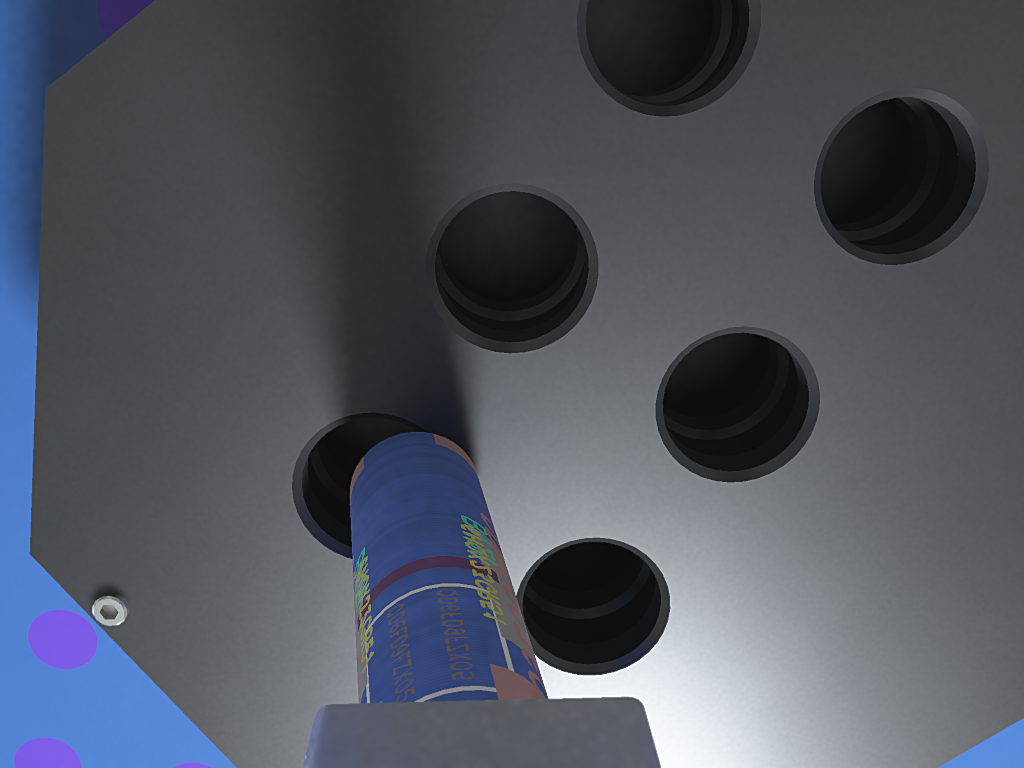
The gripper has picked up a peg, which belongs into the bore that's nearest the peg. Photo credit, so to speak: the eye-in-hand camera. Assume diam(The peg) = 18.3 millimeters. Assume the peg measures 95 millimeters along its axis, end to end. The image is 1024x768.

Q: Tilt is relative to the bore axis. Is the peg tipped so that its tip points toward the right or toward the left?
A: Its tip points toward the left.
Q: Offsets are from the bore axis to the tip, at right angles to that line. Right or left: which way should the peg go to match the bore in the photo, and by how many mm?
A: Left, 5.8 mm
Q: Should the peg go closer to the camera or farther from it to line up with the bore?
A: Farther
